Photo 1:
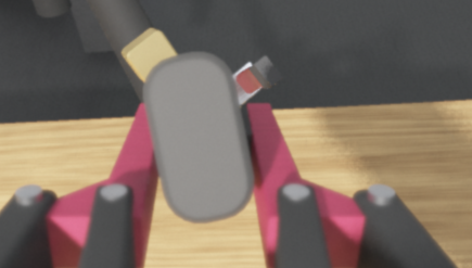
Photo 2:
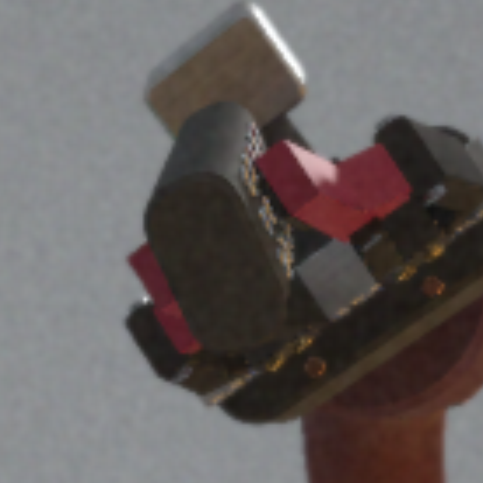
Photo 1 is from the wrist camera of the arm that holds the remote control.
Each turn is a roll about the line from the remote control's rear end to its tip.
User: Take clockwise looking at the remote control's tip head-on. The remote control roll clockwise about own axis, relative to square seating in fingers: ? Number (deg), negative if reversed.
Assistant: 11
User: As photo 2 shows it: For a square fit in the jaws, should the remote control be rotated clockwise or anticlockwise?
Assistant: anticlockwise
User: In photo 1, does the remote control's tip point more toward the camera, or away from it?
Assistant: away
